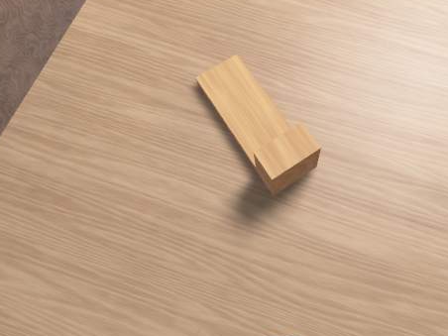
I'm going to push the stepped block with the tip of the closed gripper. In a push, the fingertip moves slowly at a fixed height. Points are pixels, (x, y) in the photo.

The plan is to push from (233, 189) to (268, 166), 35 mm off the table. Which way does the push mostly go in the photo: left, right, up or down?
right

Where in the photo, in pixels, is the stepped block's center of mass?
(267, 135)

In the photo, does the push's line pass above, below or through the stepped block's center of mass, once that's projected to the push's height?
Below it

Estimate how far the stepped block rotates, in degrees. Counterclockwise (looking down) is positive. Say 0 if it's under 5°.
8
